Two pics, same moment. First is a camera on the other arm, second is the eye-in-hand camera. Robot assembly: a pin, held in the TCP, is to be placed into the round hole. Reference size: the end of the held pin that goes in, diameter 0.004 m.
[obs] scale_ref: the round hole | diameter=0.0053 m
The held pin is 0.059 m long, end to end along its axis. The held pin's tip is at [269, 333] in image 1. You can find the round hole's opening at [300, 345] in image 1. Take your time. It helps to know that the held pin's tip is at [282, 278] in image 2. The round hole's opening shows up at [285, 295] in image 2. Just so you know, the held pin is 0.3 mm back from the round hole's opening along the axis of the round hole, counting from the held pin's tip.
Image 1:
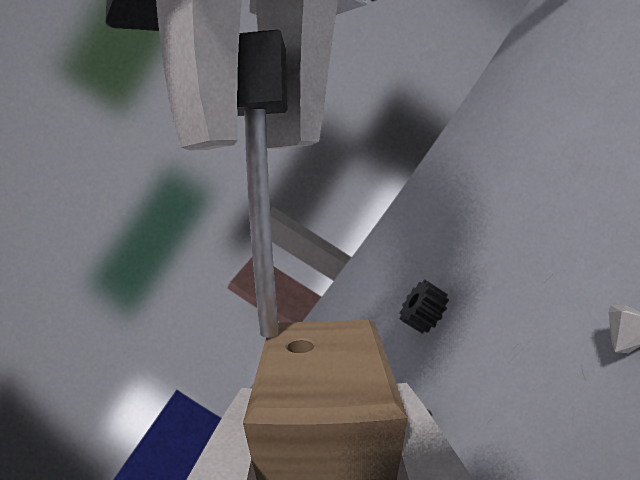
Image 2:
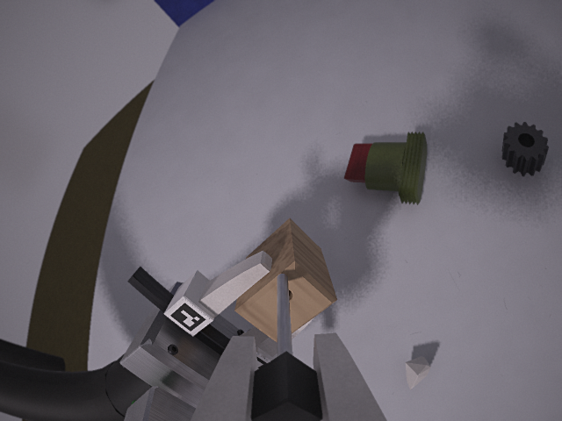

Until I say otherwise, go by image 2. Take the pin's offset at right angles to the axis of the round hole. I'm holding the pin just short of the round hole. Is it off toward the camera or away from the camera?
It's off toward the camera.
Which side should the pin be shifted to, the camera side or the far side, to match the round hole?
The far side, 8.1 mm.
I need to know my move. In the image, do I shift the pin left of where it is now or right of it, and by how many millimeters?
Right of it, 1.0 mm
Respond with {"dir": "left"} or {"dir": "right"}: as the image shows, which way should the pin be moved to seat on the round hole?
{"dir": "right"}
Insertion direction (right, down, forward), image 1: [0.03, 0.97, 0.23]
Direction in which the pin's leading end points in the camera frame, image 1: [0.03, 0.97, 0.23]
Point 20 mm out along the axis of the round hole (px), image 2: [287, 330]
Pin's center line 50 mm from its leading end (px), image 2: [285, 388]
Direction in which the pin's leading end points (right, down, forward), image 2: [-0.01, -0.30, 0.95]
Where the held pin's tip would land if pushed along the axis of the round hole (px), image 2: [282, 277]
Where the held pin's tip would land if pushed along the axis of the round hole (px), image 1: [269, 334]
